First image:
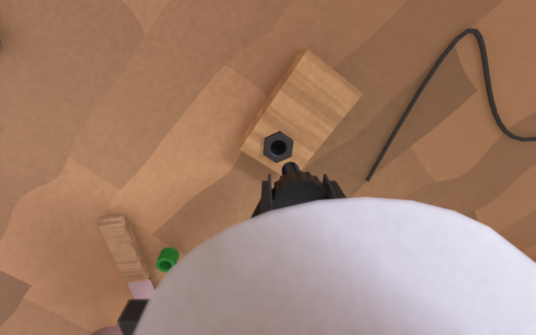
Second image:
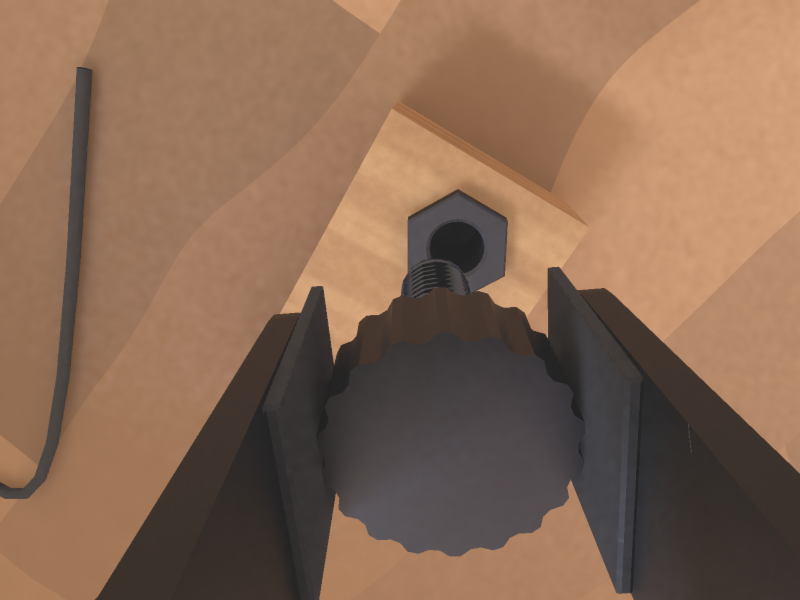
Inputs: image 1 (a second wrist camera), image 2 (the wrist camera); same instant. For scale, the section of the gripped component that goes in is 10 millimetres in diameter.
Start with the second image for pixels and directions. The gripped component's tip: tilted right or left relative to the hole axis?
Left

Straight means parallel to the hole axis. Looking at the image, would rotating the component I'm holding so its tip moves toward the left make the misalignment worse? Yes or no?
Yes

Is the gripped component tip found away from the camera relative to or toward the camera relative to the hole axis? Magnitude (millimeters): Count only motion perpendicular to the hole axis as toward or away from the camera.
Toward, 2.3 mm

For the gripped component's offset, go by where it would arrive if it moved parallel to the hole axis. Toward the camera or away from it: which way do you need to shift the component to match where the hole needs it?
Away
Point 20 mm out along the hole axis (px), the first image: [281, 160]
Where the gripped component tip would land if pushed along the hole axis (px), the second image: [434, 239]
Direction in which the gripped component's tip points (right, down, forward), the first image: [-0.01, -0.40, 0.92]
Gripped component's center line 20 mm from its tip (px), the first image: [294, 185]
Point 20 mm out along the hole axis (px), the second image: [461, 285]
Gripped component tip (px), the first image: [290, 169]

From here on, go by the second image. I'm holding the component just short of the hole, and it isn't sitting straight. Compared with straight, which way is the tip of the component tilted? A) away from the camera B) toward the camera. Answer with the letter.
B
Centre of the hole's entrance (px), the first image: [278, 148]
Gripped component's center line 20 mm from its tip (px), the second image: [441, 353]
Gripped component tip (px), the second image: [435, 289]
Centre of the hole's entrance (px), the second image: [457, 249]
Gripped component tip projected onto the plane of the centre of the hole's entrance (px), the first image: [284, 151]

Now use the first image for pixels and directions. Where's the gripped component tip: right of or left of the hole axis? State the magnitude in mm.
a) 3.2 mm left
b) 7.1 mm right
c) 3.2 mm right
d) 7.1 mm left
c
